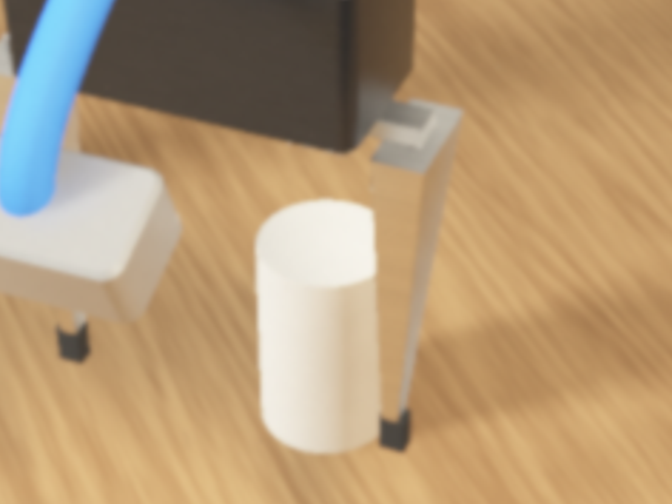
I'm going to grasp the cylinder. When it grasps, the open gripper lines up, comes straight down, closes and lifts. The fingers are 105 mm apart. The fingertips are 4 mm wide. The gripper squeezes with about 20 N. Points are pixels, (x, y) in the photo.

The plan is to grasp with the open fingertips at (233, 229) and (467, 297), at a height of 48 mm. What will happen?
The fingers miss it, and close on air.
